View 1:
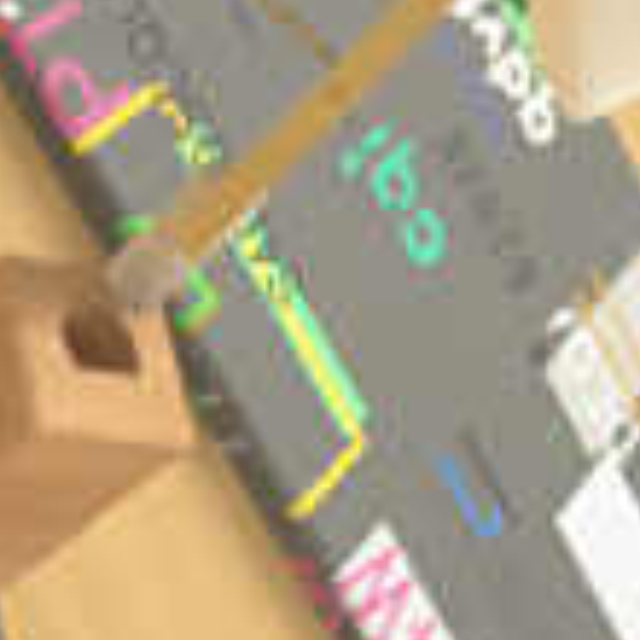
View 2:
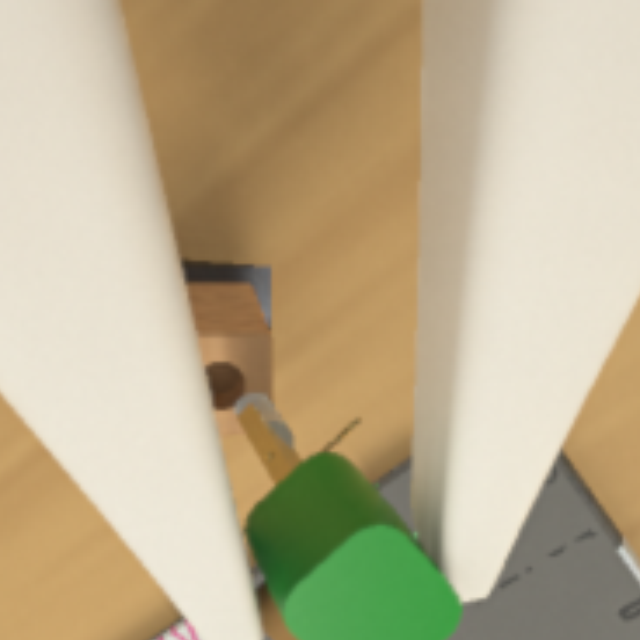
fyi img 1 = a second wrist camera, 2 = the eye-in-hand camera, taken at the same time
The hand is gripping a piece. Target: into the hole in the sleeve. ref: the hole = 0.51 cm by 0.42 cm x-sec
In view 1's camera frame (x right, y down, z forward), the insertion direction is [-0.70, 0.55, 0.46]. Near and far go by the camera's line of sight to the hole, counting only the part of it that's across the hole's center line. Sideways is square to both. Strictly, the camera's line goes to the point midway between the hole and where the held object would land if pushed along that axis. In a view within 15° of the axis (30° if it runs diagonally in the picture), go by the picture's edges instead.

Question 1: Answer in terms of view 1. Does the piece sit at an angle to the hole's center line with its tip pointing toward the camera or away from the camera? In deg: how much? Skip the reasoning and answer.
5° toward
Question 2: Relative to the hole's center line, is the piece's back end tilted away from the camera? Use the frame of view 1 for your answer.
yes
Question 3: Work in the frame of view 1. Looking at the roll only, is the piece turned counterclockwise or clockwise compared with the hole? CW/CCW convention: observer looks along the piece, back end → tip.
counterclockwise
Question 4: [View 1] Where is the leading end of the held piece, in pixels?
[140, 290]
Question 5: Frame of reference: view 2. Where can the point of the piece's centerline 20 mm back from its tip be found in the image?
[299, 488]
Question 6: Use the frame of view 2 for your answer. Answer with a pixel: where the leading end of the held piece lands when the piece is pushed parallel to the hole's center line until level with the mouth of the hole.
[252, 409]
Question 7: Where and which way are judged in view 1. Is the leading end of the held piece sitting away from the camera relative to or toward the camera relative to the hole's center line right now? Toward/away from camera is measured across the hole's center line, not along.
away
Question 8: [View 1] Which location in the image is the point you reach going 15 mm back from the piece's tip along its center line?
[314, 113]
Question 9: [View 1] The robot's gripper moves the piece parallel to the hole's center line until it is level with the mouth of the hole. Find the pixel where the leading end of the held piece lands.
[126, 301]
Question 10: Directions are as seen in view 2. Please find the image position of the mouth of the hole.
[220, 386]
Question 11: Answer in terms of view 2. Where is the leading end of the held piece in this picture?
[253, 413]
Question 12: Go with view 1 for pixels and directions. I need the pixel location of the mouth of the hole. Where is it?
[101, 347]
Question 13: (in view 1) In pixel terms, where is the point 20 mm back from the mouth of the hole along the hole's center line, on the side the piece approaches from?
[349, 140]
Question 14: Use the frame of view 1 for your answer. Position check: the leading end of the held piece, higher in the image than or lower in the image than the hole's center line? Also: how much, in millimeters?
1.0 mm higher
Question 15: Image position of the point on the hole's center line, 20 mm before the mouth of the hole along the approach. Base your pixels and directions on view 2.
[235, 453]
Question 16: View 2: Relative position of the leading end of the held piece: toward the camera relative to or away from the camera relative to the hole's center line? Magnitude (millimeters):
3.2 mm away
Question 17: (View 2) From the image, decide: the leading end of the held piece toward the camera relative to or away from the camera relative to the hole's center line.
away
